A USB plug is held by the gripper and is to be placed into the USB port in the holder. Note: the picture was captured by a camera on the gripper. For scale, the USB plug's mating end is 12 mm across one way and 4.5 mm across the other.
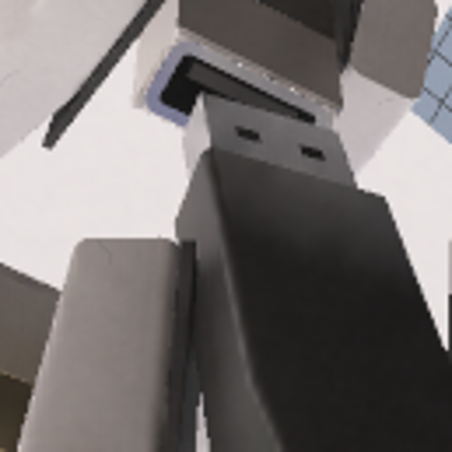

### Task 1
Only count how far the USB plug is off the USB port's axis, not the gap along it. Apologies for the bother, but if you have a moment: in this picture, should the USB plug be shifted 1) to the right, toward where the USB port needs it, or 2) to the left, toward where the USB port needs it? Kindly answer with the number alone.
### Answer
2
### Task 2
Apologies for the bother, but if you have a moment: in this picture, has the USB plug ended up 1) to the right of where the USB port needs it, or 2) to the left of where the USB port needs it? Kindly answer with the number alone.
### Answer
1
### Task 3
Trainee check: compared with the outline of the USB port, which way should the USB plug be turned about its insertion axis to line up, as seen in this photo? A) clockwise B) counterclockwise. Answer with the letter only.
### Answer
A
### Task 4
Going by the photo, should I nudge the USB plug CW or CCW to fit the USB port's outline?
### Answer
Nudge it 8° CW.
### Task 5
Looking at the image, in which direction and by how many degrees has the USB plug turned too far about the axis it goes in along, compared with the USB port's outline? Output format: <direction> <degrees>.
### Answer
counterclockwise 8
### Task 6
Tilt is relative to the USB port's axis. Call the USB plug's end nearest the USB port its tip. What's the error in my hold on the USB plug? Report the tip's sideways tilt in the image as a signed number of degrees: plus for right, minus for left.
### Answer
-6°
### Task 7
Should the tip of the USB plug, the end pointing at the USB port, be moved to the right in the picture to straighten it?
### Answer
Yes
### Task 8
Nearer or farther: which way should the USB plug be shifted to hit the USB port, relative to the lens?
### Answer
Nearer
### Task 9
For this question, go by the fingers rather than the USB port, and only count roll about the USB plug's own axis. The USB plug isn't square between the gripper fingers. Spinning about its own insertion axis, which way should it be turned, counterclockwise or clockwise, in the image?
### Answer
counterclockwise
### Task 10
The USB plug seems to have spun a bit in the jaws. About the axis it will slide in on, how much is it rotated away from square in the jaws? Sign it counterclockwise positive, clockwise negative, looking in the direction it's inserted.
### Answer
-21°
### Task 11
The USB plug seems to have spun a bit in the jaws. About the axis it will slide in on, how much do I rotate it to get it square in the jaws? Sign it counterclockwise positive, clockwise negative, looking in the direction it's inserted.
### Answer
21°
